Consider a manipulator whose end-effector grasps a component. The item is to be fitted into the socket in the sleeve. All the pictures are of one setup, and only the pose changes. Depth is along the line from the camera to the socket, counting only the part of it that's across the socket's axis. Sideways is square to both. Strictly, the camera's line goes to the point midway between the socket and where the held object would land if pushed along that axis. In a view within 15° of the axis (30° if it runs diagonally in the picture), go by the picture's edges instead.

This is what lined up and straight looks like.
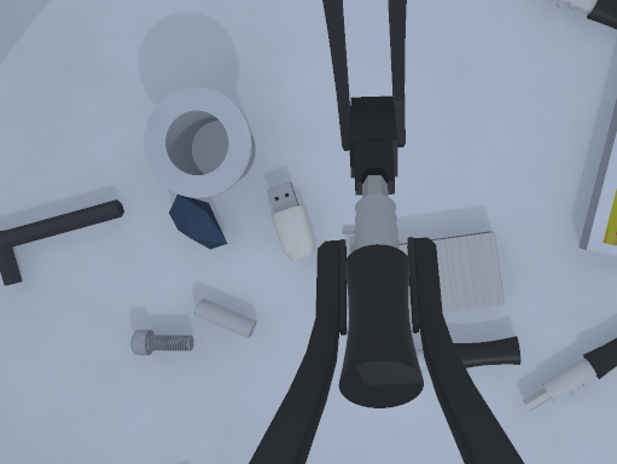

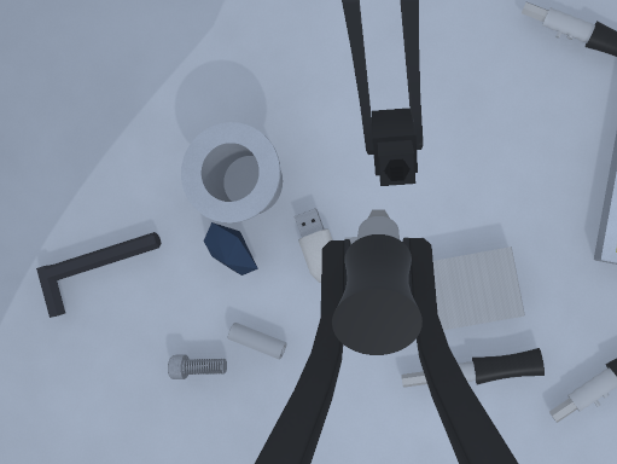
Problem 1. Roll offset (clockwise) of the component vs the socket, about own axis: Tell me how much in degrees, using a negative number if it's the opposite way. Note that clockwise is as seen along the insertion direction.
3
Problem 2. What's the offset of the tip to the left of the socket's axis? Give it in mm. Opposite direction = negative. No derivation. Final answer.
6
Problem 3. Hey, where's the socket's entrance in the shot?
(397, 170)
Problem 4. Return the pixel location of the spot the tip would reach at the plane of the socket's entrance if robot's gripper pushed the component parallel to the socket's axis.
(377, 189)

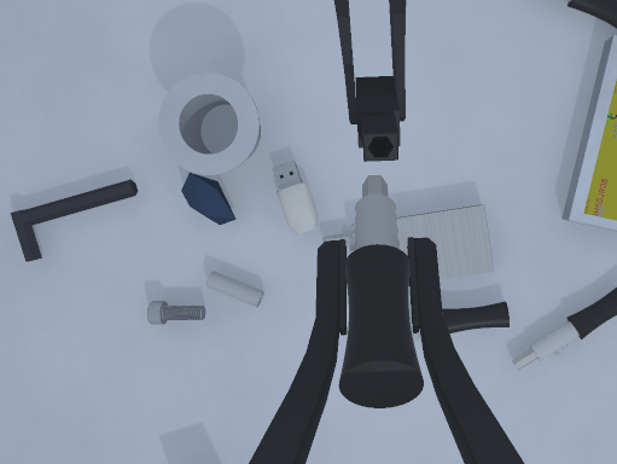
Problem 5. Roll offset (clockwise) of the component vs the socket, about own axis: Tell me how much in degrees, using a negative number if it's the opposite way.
0
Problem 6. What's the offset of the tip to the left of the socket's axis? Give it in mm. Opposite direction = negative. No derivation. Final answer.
3
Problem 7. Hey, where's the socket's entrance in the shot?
(380, 147)
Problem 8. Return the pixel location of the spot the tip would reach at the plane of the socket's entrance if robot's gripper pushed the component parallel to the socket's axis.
(371, 139)

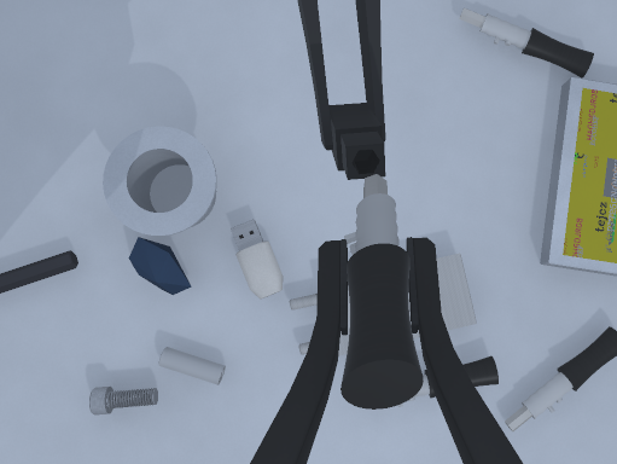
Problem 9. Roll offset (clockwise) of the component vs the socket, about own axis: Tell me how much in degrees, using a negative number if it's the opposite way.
-21
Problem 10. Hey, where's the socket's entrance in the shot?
(366, 162)
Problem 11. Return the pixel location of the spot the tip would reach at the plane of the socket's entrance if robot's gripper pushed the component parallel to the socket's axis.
(370, 173)

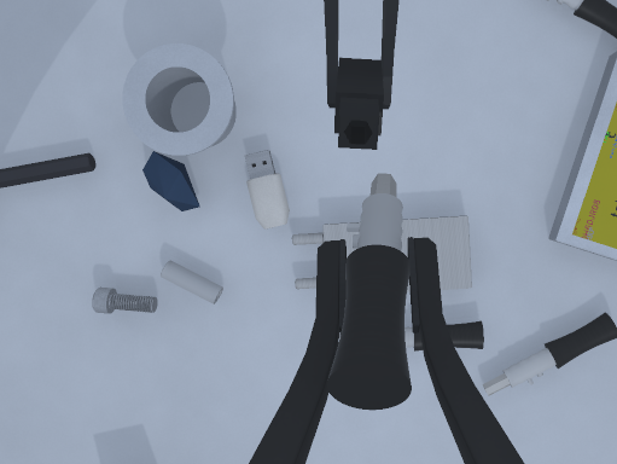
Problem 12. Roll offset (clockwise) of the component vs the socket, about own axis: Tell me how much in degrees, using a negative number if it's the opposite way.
-3
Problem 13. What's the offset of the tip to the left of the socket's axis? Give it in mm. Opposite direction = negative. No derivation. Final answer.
-6
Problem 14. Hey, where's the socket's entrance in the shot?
(358, 132)
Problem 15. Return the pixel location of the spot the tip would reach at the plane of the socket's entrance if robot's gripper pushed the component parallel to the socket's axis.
(383, 165)

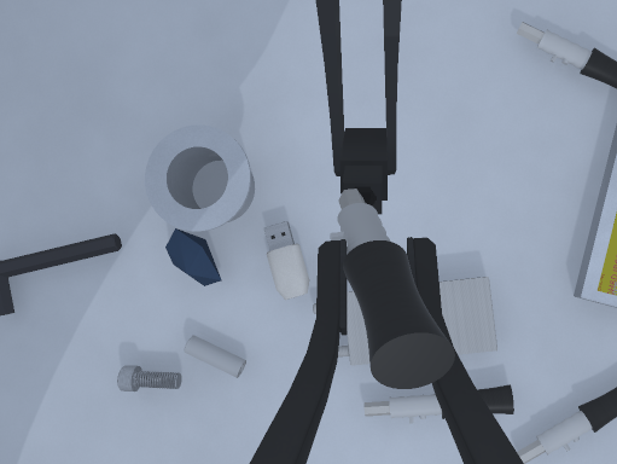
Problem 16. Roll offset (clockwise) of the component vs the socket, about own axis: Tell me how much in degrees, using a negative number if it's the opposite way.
-1
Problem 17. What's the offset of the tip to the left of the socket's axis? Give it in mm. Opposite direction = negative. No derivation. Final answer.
3
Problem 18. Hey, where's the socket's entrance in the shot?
(362, 198)
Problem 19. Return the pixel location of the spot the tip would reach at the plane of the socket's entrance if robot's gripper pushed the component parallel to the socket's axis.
(351, 194)

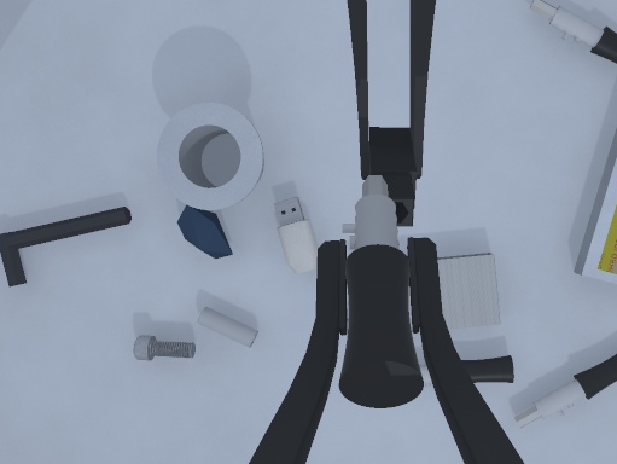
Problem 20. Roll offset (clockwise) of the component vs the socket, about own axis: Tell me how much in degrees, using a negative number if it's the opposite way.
0
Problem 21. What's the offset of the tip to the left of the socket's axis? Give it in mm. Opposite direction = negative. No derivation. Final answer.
5
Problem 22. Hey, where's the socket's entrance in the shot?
(394, 212)
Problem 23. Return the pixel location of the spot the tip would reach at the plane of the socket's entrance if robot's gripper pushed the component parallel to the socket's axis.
(374, 175)
